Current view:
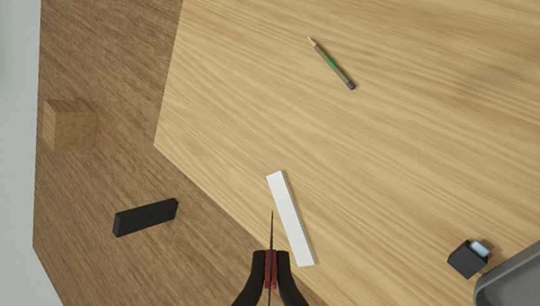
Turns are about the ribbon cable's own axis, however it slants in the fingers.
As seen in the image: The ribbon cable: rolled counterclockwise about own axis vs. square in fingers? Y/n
no
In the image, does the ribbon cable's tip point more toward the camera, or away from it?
away
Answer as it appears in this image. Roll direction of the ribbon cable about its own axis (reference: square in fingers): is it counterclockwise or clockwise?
clockwise
